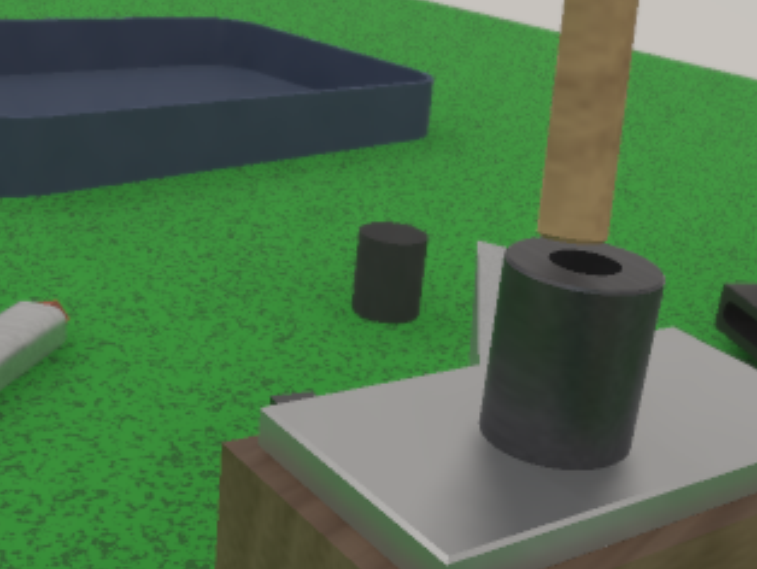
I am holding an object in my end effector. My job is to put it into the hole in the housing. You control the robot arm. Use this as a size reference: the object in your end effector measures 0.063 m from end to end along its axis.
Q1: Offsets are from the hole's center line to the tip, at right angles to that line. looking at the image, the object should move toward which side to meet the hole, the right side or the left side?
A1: the right side
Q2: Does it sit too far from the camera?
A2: No.
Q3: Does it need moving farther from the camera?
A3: Yes.
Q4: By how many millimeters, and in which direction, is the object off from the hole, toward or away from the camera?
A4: 2 mm toward the camera
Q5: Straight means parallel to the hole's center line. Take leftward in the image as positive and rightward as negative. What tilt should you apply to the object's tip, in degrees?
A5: 3°
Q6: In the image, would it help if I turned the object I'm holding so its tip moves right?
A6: No
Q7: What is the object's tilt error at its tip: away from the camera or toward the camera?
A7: The tip is off by 10° toward the camera.
